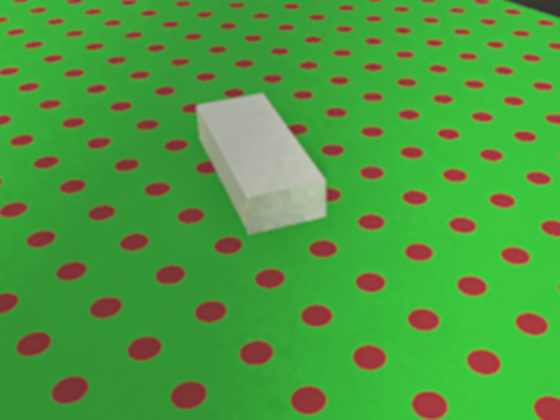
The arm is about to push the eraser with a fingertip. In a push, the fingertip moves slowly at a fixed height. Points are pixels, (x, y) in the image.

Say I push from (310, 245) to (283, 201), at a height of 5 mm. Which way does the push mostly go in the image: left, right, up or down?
up

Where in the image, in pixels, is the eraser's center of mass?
(256, 157)

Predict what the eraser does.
It slides along with almost no turn.
